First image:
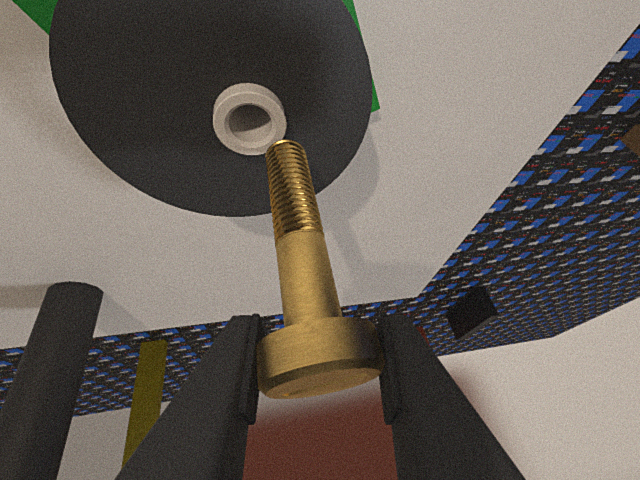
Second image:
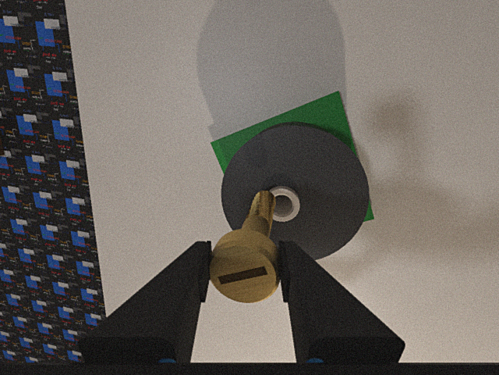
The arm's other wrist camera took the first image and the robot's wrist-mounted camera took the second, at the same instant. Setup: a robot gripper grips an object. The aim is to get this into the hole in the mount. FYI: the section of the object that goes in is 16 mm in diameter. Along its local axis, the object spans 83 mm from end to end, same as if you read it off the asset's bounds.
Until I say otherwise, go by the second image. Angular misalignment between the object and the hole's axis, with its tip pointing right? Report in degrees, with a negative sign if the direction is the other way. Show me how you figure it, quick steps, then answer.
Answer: Tip at [265, 200]
50 mm back along its center line: [254, 234]
If it were straight, that would be at [254, 234]
The difference has a component of 0.0 px right
At about 1.89 px/mm, that's 0.0 / 1.89 = 0.0 mm
Its back end leans asin(0.0 / 50) = 0° that way
So: 0
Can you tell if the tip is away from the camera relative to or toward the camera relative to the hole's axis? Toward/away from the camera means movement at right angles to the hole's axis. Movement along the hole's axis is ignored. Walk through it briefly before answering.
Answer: The second image: tip at [265, 200], hole at [281, 205]
The first image: tip at [285, 155], hole at [250, 127]
Let g be the gap along the axis, d the offset away from the second image's camera, and s the offset to the right in the second image
s ≈ -12.7 mm
In the second image it looks -2.3 mm out along the axis: 0.39 g + 0.92 d + 0.08 s = -2.3
In the first image it looks 10.4 mm out along the axis: 0.56 g - 0.83 d - 0.03 s = 10.4
Solving: g = 9.7 mm, d = -5.5 mm
So: toward
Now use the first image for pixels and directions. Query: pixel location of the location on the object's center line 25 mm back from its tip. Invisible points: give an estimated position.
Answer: [293, 202]
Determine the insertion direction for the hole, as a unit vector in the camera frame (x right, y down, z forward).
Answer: [-0.17, -0.81, 0.57]
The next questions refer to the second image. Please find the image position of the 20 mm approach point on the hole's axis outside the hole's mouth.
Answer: [280, 216]
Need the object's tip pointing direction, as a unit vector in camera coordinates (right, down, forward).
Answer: [0.17, -0.31, 0.93]
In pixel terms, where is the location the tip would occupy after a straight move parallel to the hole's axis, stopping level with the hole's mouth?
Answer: [266, 195]
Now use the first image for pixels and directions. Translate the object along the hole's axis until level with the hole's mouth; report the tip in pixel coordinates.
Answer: [283, 139]
